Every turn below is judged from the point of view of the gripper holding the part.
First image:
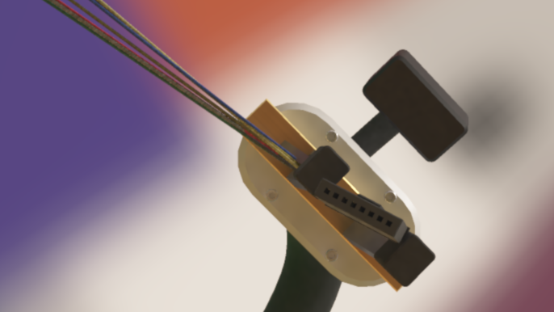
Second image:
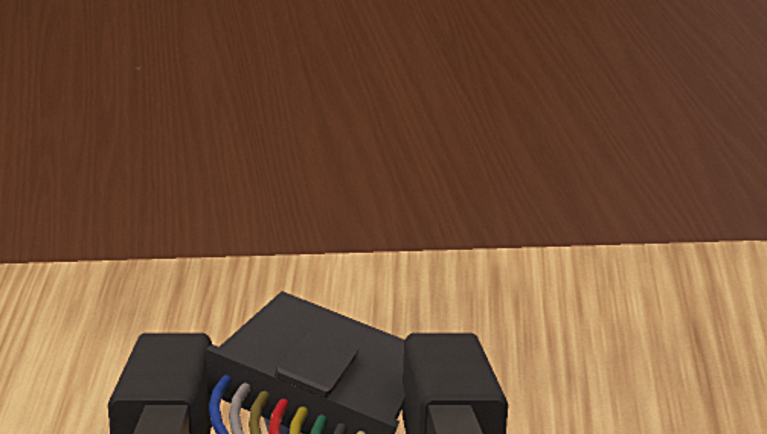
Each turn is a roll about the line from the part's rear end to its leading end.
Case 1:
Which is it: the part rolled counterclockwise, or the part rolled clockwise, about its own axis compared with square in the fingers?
clockwise
